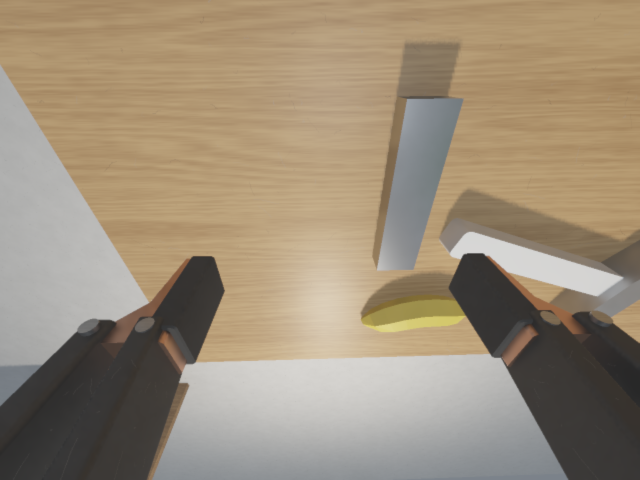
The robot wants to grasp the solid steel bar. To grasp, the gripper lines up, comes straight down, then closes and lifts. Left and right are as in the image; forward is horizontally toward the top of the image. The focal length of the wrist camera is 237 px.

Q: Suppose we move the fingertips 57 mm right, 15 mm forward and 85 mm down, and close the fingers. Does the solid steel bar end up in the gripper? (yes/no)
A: yes
